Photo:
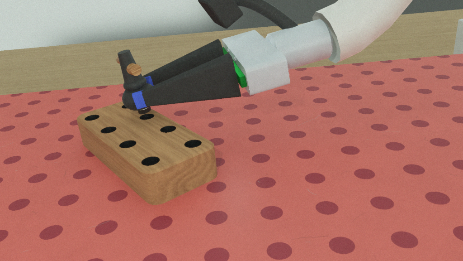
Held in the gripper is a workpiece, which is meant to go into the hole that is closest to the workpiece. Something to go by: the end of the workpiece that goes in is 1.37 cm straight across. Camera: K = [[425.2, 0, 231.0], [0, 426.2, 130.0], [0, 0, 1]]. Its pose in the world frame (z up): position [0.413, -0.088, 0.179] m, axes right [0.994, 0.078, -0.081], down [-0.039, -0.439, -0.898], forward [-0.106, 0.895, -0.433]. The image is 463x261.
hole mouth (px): [146, 116]
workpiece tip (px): [145, 111]
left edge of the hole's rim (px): [139, 117]
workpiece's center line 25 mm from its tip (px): [137, 89]
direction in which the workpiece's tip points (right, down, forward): [0.23, 0.87, 0.44]
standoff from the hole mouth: 0.53 cm
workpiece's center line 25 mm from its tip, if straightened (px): [140, 88]
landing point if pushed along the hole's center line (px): [145, 115]

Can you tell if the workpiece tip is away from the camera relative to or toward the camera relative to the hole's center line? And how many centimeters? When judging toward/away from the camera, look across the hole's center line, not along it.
Hard to tell from this view: probably between 0.50 cm toward and 0.70 cm away. I'd look again from closer, or from another side.

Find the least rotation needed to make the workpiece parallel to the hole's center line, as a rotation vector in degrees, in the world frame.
[-2, 9, 0]

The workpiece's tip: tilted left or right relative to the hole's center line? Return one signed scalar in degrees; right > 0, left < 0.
9

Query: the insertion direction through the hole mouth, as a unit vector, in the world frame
[0.00, 0.00, -1.00]
